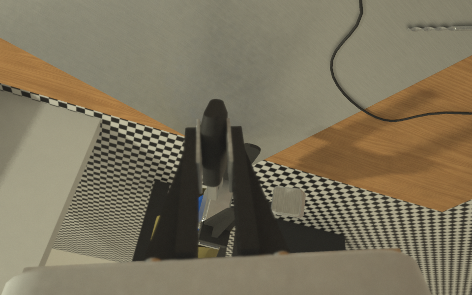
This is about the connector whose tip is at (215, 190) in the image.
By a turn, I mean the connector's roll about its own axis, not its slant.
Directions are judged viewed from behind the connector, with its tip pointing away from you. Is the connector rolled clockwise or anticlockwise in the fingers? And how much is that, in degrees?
clockwise, 18 degrees
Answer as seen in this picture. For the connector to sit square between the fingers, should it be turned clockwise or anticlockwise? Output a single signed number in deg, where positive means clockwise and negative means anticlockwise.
-18
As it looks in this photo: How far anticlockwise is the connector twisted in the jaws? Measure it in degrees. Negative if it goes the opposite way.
-18
